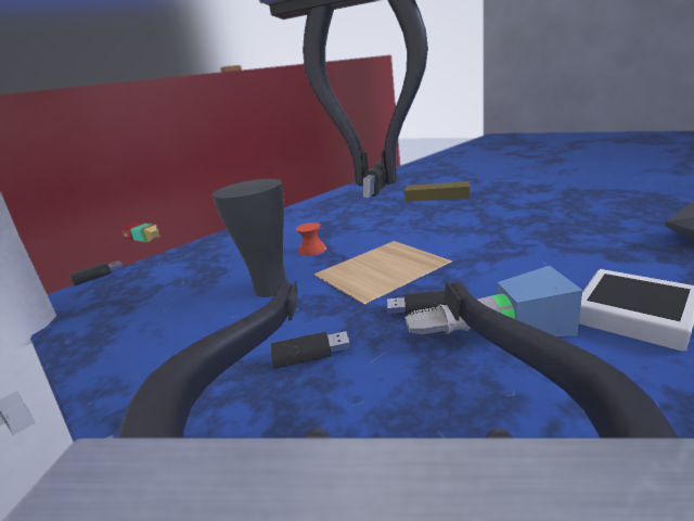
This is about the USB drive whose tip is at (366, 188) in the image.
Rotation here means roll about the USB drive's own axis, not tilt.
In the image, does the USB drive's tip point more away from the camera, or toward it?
toward
